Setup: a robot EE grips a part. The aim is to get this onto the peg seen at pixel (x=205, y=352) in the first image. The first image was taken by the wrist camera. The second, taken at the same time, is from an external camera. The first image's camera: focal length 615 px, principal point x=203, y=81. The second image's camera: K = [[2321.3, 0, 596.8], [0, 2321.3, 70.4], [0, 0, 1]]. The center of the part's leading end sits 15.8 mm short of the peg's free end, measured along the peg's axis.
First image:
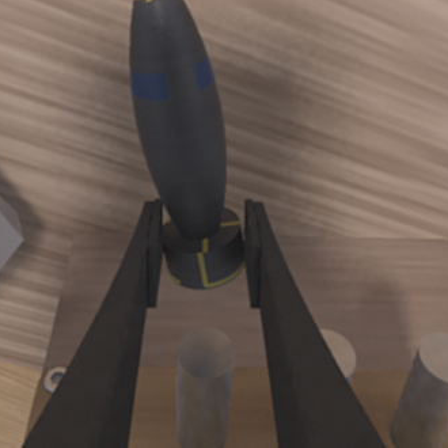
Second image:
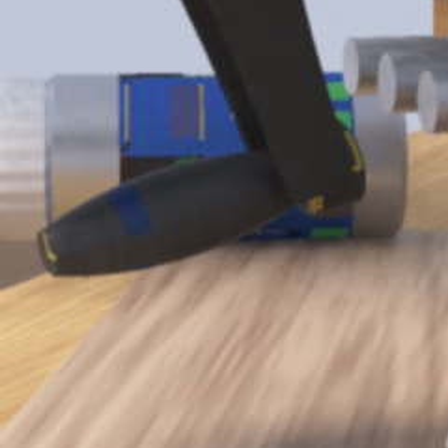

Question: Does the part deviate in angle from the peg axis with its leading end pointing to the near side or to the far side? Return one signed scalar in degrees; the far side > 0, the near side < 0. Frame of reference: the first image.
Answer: -12
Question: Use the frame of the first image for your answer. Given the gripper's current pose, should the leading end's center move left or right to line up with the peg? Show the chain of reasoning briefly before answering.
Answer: Leading end at x=207, y=263, peg at x=205, y=352
Gap along the axis ≈ 15.8 mm
Pushed straight on, it lands at x=204, y=310
Its miss has a component of 2.9 px left
Scale that way ≈ 4.64 px/mm
Offset = 2.9 / 4.64 = 0.6 mm
Answer: right
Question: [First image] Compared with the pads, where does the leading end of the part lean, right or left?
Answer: right
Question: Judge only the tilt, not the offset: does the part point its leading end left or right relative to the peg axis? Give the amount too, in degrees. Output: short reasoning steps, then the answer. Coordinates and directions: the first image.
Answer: Leading end at x=207, y=263
50 mm back along its center line: x=164, y=36
If it were straight, that would be at x=216, y=58
The difference has a component of 55.4 px left
At about 5.84 px/mm, that's 55.4 / 5.84 = 9.5 mm
Its back end leans asin(9.5 / 50) = 11° that way, so its leading end points right
Answer: right, 11°
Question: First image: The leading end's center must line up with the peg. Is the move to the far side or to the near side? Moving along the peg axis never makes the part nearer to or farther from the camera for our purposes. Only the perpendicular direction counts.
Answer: near side
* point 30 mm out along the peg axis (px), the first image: x=210, y=254
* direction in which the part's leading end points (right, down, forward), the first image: [0.16, 0.92, 0.36]
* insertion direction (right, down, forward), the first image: [-0.03, 0.83, 0.55]
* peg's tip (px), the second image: x=427, y=102
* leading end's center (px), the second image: x=344, y=159
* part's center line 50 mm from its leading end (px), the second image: x=88, y=240
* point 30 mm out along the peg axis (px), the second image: x=268, y=108
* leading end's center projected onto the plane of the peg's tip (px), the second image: x=427, y=155
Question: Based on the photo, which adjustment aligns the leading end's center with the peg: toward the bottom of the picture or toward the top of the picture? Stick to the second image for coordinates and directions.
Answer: up
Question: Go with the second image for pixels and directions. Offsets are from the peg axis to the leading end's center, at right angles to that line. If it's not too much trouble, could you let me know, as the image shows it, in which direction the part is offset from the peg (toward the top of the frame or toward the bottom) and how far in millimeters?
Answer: Toward the bottom of the frame, 9.8 mm
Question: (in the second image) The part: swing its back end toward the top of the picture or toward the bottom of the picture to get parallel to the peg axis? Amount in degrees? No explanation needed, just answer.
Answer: up, 13°
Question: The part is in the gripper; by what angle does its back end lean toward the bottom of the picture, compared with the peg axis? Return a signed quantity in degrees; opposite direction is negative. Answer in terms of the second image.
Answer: 13
